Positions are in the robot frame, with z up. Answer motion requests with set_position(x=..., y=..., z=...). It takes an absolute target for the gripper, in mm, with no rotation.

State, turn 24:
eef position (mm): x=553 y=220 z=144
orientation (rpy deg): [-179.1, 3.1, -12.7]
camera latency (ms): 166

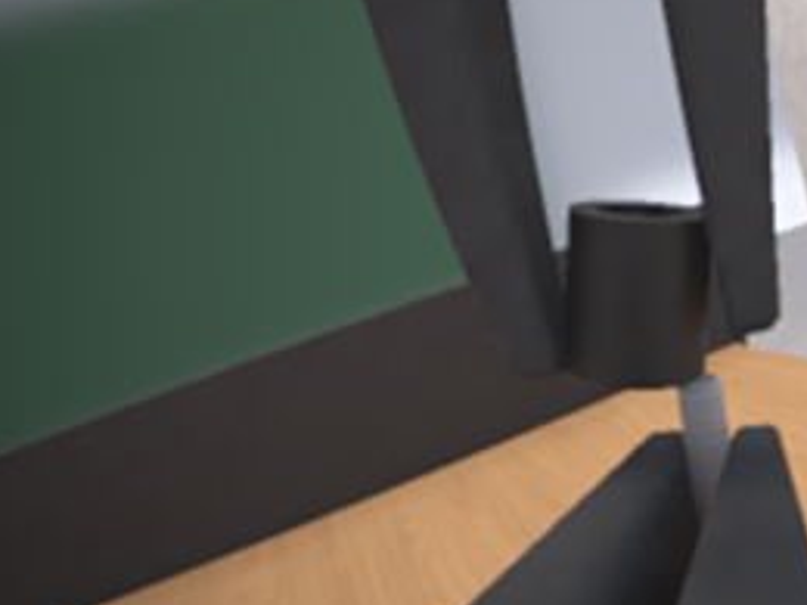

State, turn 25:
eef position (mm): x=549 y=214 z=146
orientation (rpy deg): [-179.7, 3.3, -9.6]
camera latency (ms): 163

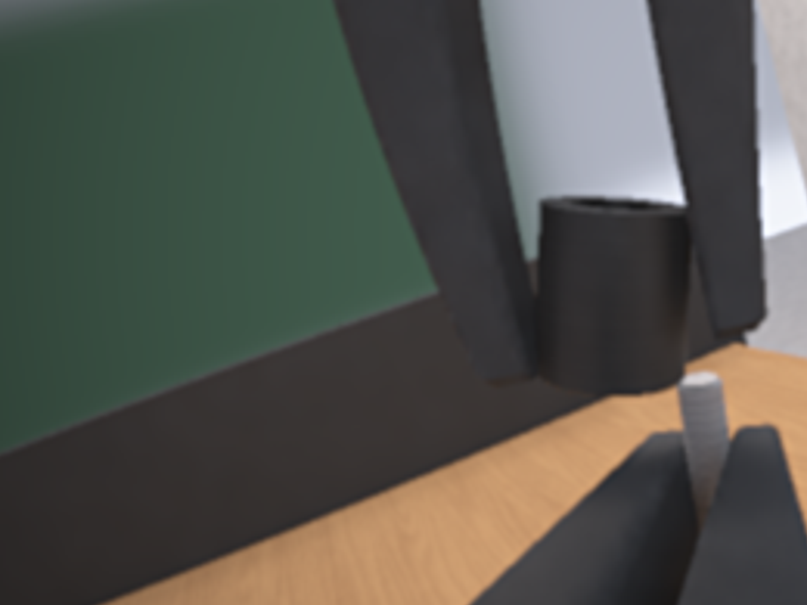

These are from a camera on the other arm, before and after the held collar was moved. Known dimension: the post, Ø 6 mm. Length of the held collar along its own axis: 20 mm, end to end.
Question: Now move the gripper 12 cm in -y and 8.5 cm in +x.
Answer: set_position(x=634, y=94, z=146)
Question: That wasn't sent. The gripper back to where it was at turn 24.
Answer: set_position(x=553, y=220, z=144)
